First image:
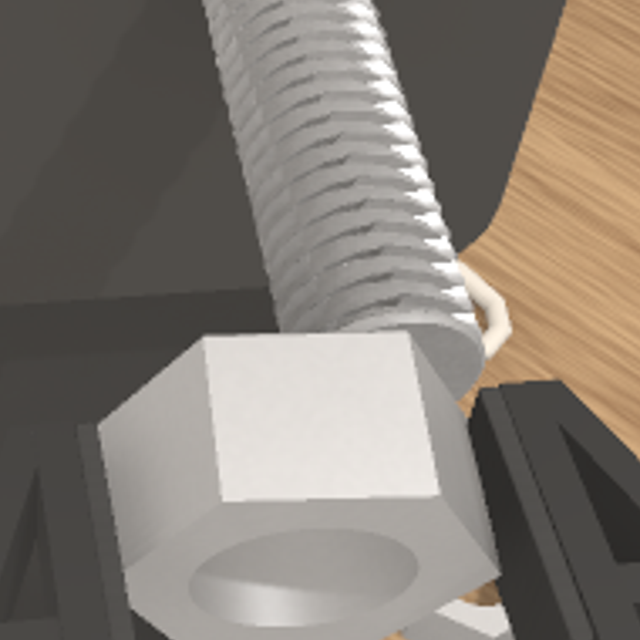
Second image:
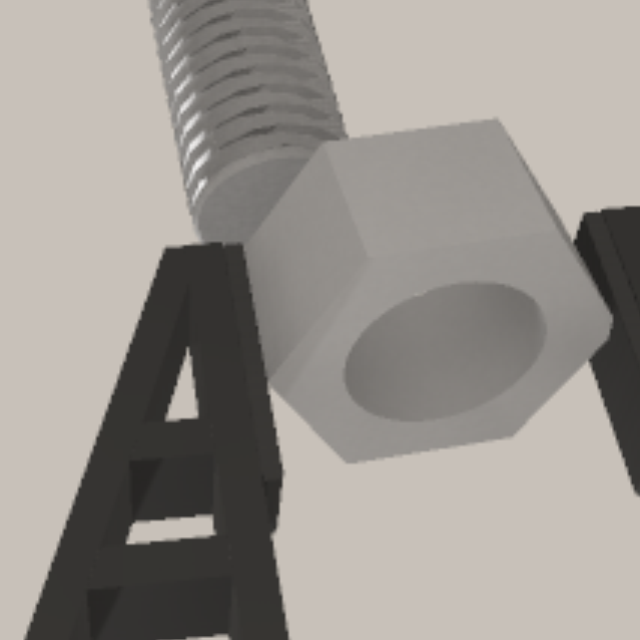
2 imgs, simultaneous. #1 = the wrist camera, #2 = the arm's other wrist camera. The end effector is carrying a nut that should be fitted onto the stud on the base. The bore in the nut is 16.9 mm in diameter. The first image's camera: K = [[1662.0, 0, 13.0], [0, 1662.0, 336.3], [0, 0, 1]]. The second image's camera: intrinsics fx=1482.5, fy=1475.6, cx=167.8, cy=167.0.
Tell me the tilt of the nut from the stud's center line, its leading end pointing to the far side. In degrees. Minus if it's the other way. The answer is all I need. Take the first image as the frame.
-3.6
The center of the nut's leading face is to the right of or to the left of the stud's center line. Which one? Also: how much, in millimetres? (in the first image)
Left, 9.2 mm
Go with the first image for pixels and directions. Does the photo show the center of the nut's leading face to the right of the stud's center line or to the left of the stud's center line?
Left
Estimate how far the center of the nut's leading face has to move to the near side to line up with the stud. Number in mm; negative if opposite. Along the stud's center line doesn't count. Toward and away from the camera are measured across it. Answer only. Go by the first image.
-3.3
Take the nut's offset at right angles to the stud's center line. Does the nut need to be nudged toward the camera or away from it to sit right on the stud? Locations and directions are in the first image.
Away from it
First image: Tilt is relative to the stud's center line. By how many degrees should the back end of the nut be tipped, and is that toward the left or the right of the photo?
3.9°, toward the right.
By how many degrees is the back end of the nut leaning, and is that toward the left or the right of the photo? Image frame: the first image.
3.9°, toward the left.
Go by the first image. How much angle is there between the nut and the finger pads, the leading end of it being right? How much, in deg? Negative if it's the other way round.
4.2
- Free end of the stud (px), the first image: (391, 379)
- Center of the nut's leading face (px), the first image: (280, 421)
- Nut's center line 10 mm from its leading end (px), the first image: (296, 536)
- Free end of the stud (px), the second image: (279, 214)
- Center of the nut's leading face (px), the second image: (396, 237)
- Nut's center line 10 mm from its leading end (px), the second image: (432, 322)
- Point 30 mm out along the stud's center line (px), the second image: (353, 512)
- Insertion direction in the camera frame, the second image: [-0.13, -0.72, 0.68]
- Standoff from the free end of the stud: 3.7 mm
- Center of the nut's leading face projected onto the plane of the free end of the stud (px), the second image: (386, 206)
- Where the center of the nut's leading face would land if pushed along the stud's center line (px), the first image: (271, 383)
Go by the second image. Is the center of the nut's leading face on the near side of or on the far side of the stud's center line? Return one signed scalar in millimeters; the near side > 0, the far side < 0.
-2.9
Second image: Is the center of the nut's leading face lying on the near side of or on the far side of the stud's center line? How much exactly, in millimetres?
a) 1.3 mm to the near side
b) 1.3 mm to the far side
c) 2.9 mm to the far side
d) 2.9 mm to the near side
c
